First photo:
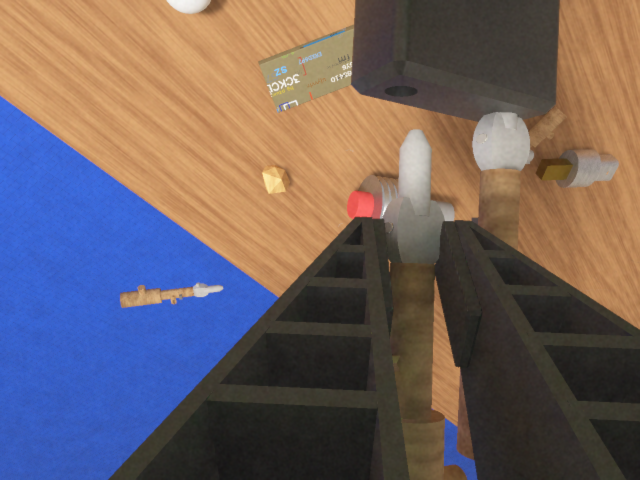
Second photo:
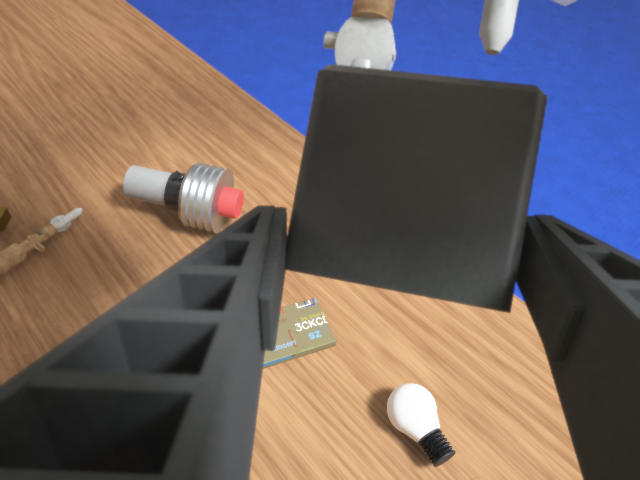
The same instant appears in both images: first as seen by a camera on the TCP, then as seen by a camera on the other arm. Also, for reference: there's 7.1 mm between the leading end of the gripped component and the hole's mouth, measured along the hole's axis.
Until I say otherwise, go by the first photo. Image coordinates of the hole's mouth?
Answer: (401, 91)
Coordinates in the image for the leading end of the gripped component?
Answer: (416, 131)
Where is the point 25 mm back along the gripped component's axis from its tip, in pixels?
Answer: (412, 270)
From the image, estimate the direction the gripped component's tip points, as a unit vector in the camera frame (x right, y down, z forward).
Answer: [0.04, -1.00, 0.07]
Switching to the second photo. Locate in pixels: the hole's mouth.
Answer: (499, 95)
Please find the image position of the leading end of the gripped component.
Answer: (492, 52)
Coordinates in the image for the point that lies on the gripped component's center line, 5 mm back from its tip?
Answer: (497, 24)
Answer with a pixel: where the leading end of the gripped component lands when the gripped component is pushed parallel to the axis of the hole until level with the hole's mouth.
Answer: (485, 91)
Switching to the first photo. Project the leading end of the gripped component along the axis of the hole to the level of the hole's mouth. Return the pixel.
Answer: (417, 92)
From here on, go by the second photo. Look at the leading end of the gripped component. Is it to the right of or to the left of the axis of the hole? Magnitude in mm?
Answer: 3 mm left
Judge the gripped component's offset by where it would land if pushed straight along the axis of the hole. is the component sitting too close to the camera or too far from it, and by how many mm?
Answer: too close to the camera, 2 mm
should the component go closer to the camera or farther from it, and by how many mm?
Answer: farther from the camera, 2 mm
